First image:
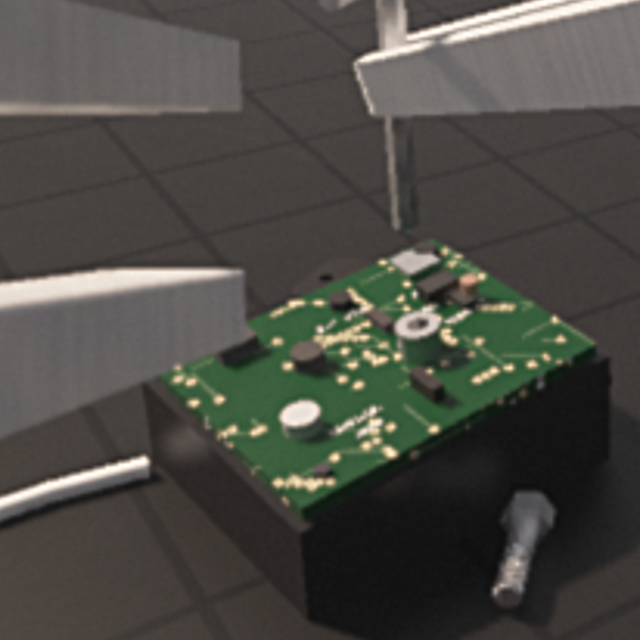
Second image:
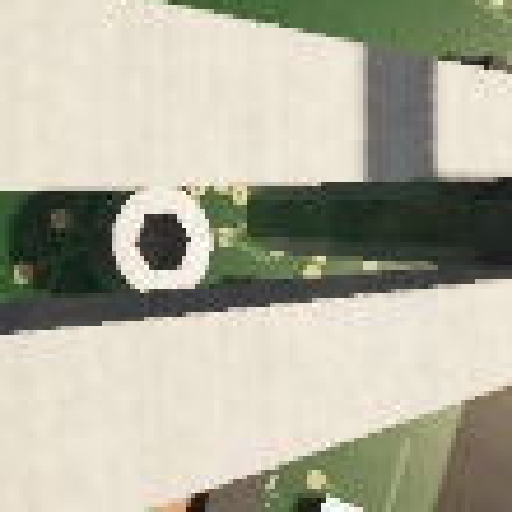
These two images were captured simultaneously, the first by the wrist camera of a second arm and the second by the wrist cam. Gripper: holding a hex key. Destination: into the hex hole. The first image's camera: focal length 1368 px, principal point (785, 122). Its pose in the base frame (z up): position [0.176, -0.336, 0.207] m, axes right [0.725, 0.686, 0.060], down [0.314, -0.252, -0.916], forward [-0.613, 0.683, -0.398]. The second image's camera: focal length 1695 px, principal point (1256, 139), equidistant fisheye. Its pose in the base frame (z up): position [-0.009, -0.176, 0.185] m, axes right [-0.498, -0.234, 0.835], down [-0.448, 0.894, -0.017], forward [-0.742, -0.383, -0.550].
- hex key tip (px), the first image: (406, 226)
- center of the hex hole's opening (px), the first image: (417, 324)
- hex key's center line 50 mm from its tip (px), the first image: (390, 7)
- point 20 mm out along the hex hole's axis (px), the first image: (406, 248)
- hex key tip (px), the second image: (272, 216)
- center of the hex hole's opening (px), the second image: (162, 241)
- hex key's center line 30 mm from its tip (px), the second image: (468, 221)
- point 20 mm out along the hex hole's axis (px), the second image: (253, 229)
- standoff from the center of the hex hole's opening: 26.2 mm
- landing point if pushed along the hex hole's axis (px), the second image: (150, 235)
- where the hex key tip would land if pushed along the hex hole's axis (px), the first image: (421, 326)

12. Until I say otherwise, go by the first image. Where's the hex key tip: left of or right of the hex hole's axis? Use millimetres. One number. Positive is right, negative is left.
0.6

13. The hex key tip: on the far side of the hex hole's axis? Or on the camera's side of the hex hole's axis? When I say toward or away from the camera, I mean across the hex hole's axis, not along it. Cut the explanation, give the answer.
camera's side

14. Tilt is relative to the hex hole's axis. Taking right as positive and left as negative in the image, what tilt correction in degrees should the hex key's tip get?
4°

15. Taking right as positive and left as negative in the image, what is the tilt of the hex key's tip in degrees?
-4°

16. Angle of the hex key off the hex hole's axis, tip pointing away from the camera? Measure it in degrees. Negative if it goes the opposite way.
-2
